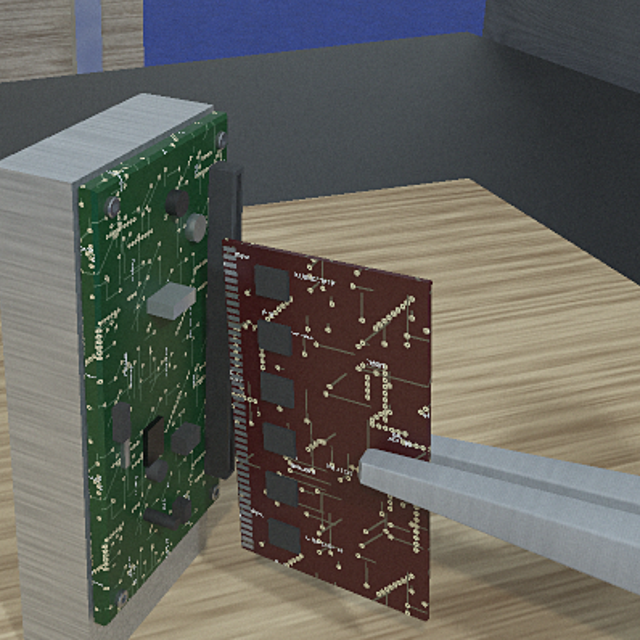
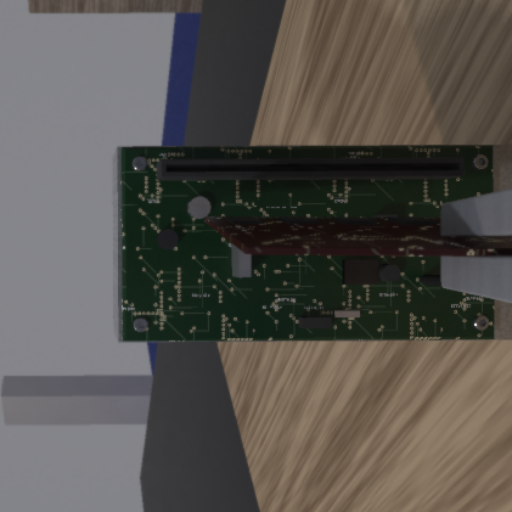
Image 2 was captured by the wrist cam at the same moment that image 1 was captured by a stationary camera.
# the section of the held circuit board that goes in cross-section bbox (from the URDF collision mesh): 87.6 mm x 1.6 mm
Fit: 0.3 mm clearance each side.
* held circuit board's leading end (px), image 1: [233, 401]
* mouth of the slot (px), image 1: [235, 331]
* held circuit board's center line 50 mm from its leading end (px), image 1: [412, 456]
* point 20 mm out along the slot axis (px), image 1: [304, 350]
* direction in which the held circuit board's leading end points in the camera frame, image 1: [-0.79, -0.17, 0.58]
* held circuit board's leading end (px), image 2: [361, 219]
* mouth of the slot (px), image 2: [312, 167]
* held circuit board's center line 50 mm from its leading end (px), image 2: [474, 248]
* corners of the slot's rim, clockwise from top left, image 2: [170, 164], [454, 163], [454, 170], [170, 171]
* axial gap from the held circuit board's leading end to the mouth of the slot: 8.1 mm
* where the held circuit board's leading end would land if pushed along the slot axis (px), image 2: [346, 220]
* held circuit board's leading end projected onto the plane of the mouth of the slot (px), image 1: [205, 392]
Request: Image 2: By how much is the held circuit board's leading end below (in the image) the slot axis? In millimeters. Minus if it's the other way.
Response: 17.7
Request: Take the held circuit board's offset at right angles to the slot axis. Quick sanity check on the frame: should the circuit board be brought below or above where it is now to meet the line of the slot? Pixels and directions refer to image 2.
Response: Above
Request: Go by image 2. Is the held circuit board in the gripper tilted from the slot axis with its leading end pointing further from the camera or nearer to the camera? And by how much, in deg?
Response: further, 7°
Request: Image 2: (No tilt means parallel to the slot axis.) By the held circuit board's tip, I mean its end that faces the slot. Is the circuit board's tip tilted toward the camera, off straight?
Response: No.
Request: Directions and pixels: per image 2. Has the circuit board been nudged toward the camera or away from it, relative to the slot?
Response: Away from it
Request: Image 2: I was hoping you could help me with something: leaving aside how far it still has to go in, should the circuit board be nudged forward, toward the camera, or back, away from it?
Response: forward
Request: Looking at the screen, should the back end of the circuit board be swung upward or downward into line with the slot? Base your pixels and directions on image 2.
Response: upward
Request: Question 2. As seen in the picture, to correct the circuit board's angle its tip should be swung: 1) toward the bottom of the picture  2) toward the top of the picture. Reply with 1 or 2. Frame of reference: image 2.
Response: 1
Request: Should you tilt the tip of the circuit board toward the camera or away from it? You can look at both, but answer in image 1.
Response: toward
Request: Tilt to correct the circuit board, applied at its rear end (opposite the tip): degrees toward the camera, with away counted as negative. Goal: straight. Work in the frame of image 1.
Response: -11°
